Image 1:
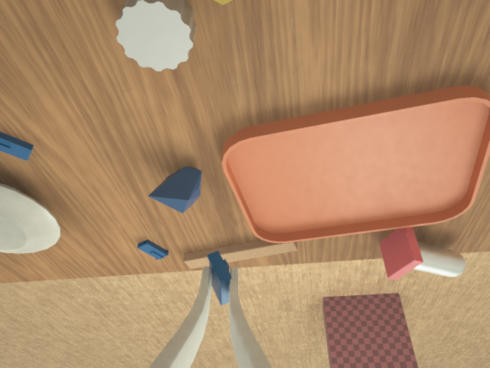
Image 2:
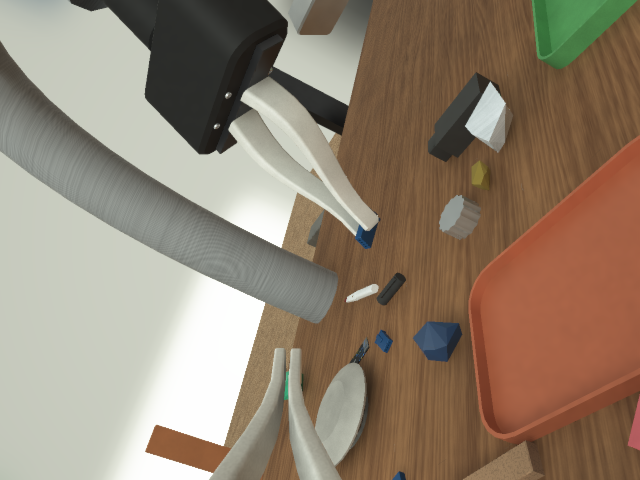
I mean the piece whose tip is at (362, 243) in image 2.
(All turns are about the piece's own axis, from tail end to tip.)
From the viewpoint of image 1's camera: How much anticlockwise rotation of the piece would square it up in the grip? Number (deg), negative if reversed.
-27
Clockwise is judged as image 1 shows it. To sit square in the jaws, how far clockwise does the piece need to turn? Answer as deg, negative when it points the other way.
27
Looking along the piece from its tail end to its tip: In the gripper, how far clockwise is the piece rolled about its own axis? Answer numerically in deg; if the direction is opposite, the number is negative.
-27
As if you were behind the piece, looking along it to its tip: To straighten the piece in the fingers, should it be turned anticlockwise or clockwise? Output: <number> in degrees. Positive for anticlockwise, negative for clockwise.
-27
